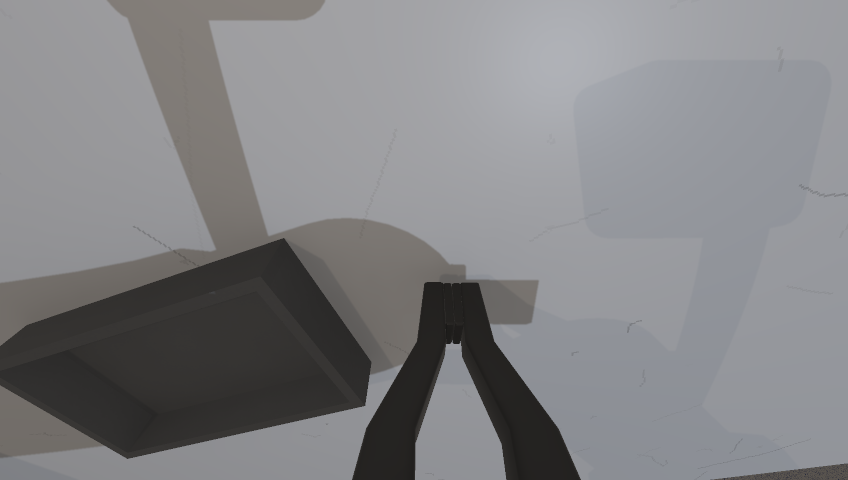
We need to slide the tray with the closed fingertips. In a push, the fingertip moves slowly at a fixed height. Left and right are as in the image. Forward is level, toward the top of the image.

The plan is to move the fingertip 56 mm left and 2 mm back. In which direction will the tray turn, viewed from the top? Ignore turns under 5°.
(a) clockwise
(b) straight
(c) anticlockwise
c

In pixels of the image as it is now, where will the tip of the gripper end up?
(273, 298)

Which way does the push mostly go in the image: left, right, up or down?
left
